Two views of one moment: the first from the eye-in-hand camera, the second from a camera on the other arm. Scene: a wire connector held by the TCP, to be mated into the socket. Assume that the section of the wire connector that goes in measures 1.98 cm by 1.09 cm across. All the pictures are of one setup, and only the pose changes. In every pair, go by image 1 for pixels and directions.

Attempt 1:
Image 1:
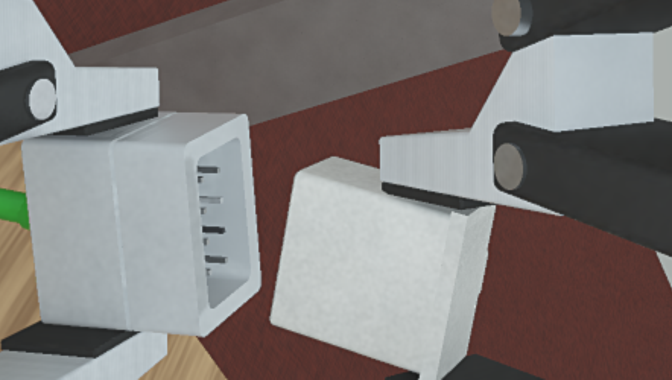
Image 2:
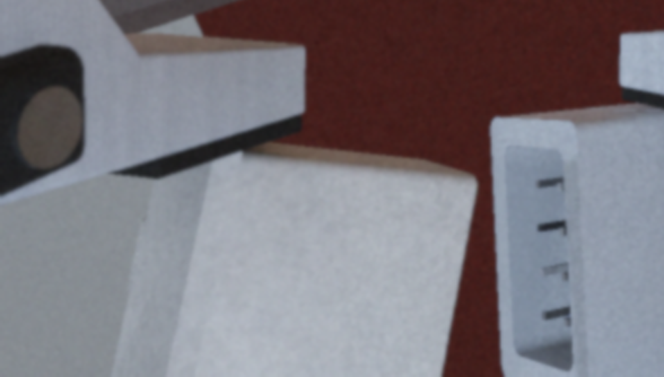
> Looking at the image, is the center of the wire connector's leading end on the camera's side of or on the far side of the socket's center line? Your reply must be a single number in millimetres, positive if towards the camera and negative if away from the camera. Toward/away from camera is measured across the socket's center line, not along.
+4

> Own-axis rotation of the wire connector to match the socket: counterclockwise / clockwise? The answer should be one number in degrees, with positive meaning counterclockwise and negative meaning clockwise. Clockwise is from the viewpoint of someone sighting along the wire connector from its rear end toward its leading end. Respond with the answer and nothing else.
+5.3

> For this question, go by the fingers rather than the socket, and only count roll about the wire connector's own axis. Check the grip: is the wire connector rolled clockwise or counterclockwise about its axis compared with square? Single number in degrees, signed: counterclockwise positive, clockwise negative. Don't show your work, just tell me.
+3.7

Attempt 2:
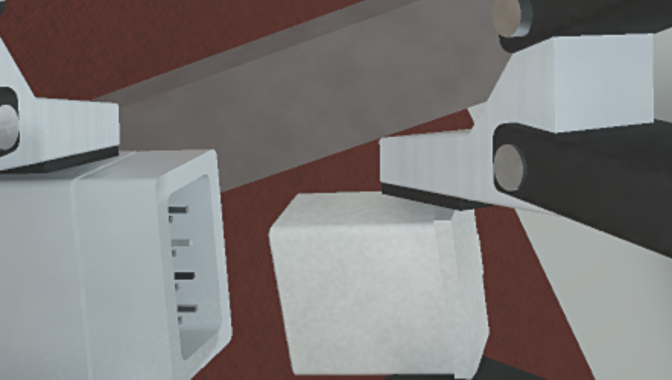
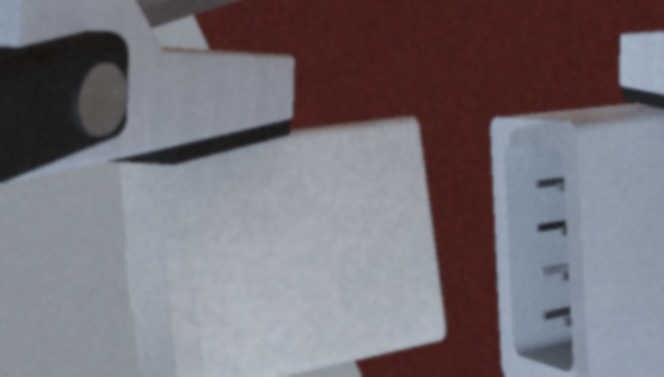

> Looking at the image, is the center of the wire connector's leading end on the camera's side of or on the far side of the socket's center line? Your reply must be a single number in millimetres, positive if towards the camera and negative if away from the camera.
-5

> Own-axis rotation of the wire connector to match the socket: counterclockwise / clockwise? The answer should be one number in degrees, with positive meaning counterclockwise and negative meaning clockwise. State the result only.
-9.7

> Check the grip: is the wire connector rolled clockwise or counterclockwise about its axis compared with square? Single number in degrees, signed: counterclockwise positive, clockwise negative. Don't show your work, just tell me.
+15.3

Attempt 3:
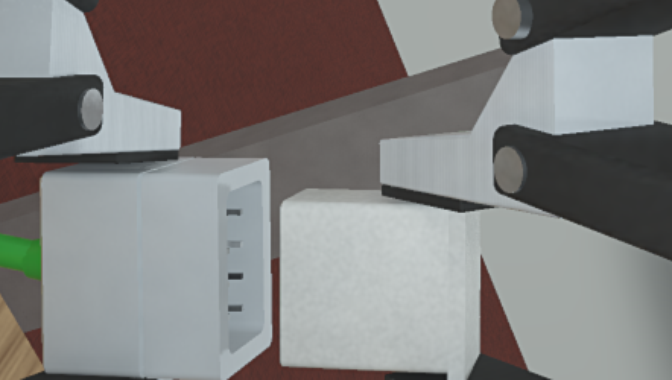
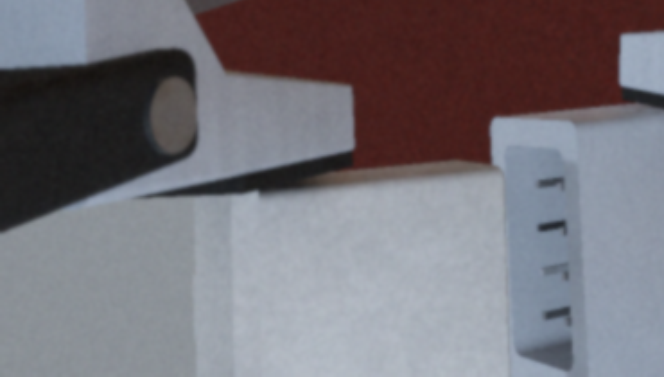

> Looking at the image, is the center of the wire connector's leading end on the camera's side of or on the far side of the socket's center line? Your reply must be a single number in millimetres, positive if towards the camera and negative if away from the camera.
+5

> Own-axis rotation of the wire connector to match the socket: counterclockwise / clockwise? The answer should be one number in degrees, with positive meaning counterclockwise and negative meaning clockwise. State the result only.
0.0

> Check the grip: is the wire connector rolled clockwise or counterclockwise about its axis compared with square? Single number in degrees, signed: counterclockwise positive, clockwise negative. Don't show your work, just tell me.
0.0

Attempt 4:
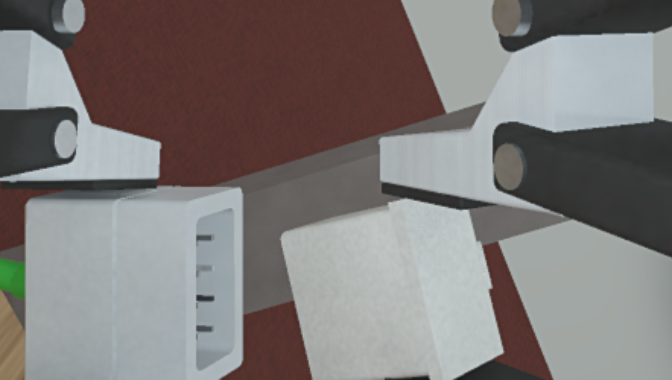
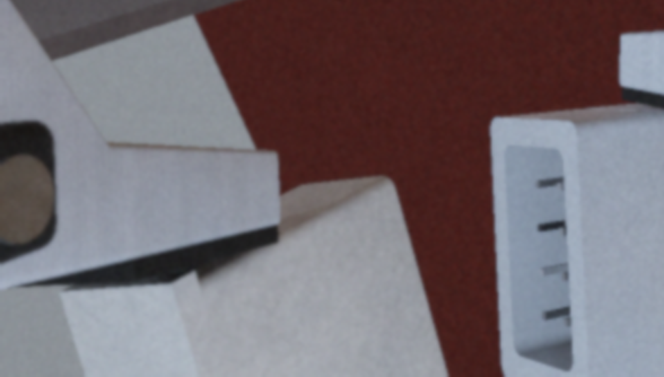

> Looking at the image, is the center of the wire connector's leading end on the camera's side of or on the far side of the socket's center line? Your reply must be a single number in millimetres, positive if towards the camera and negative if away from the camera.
+4

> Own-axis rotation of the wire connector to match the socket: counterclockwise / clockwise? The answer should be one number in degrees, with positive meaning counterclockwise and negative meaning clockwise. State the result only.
-2.0

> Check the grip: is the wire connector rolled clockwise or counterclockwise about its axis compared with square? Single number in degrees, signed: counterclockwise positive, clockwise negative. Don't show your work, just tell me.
+3.3

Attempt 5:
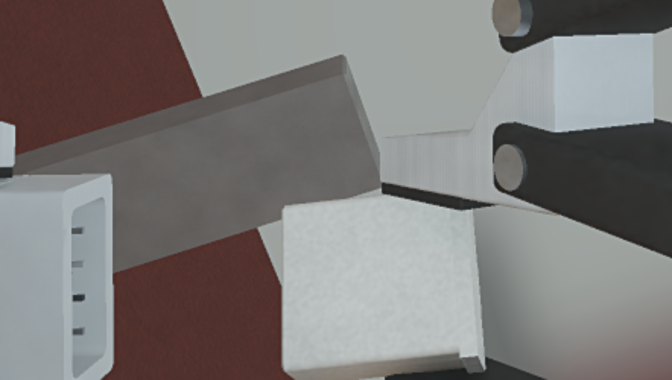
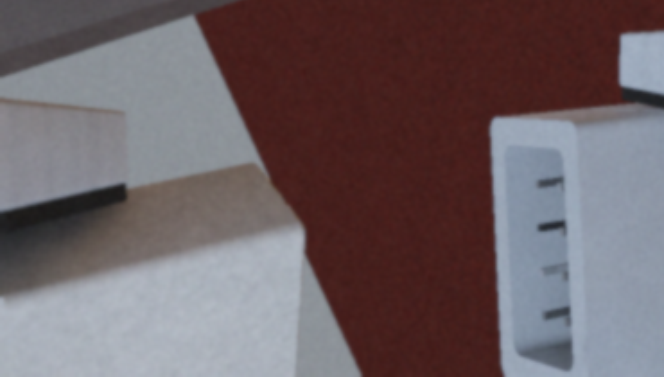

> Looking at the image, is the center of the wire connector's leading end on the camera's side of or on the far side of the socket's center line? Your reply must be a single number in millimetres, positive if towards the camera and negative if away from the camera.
+2

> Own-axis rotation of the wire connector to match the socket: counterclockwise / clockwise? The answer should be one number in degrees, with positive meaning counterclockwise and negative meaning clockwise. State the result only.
+27.4

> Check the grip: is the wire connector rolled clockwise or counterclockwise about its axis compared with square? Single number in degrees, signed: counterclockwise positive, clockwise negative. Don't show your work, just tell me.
-28.1

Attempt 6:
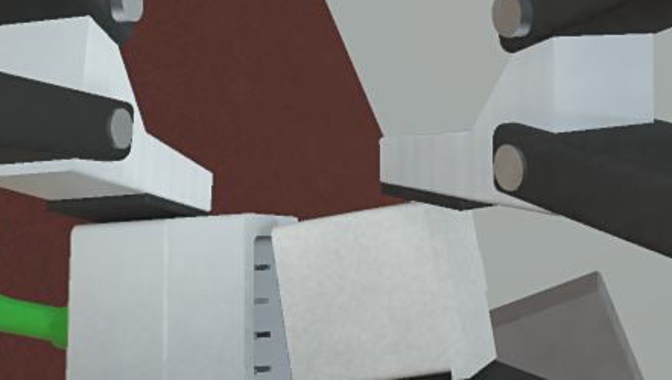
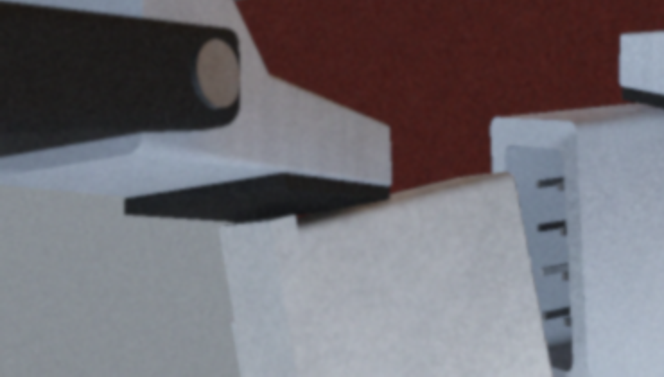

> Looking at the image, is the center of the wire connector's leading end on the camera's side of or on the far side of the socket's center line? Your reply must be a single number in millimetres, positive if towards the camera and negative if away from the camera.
+1

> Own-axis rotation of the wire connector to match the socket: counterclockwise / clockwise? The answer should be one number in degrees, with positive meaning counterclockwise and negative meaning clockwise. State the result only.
-6.5

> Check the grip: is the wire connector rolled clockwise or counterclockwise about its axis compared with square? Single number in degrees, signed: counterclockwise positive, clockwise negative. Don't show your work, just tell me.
-5.5
